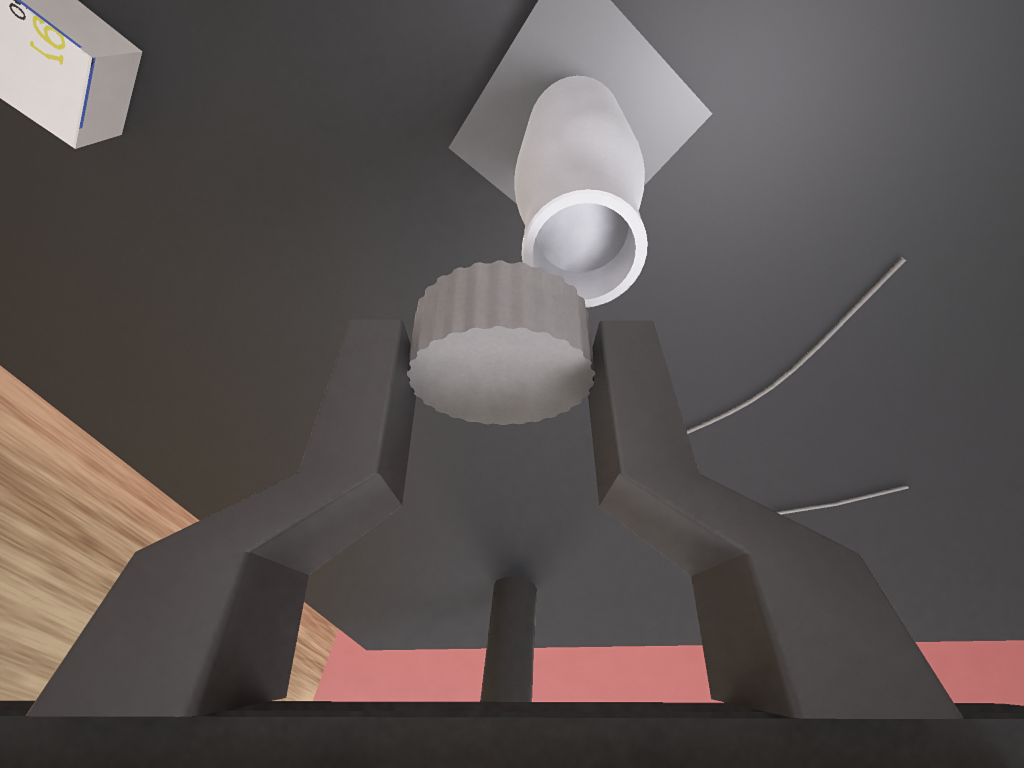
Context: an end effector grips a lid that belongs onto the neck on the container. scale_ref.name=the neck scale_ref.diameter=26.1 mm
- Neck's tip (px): (583, 255)
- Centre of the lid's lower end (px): (502, 324)
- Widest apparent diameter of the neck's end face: 122 px
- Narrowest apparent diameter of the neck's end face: 111 px
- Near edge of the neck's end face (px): (591, 193)
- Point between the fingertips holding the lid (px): (501, 349)
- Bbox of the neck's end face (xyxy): [523, 193, 644, 306]
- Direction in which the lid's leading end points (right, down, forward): [0.00, -0.86, 0.52]
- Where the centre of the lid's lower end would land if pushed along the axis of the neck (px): (511, 278)
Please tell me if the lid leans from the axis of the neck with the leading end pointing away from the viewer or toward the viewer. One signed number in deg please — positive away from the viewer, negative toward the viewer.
-18
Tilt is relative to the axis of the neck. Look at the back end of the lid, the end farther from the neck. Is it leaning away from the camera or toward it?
Away
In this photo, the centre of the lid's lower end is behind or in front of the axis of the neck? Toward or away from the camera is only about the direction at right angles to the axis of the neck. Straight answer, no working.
Behind
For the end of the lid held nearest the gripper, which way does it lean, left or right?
right
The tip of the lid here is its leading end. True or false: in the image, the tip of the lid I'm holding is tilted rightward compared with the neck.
False
